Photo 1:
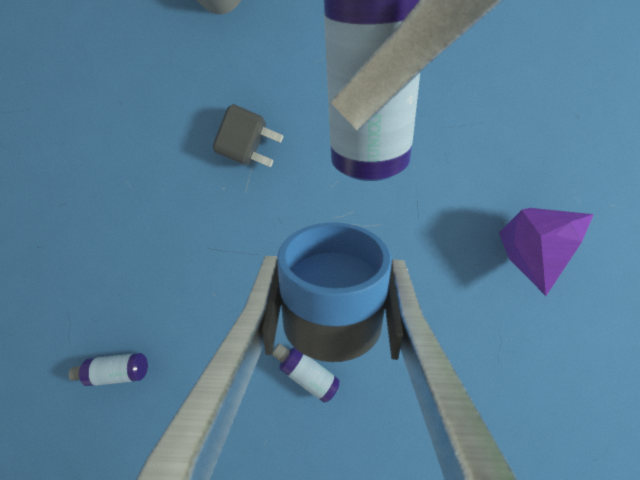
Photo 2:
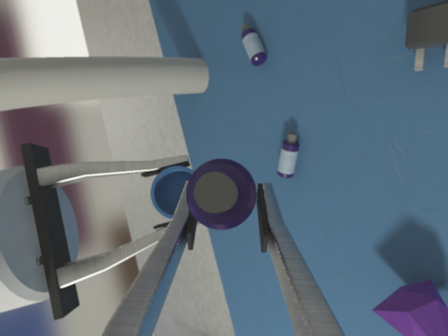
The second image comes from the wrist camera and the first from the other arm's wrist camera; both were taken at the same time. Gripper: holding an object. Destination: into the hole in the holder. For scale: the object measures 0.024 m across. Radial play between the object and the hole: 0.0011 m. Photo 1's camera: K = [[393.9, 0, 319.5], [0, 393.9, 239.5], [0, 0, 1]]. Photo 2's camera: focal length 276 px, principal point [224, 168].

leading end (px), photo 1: [370, 162]
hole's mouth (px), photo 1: [334, 254]
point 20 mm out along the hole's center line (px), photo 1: [336, 188]
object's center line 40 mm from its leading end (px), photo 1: [374, 18]
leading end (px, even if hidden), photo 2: [233, 196]
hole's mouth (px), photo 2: [177, 192]
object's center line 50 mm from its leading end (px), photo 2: [220, 193]
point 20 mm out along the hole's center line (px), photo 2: [169, 192]
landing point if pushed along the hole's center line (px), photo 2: [233, 196]
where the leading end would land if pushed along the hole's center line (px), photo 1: [367, 196]
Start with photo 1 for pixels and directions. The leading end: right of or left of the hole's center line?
right
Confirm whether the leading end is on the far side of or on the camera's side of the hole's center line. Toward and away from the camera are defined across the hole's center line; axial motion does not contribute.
far side
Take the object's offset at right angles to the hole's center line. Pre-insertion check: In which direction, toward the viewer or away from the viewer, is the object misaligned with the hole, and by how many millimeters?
Away from the viewer, 30.5 mm
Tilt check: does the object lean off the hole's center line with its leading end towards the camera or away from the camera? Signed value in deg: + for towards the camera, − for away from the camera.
-5.7
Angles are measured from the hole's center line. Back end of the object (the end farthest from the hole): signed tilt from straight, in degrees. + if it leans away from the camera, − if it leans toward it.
-5.7°
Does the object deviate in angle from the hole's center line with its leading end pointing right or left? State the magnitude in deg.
right, 2.9 degrees
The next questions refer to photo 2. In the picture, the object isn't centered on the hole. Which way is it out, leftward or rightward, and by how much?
Rightward, 31.7 mm
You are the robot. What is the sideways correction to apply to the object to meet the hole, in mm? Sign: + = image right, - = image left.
-31.7 mm
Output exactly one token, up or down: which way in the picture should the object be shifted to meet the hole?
up
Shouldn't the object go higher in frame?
Yes
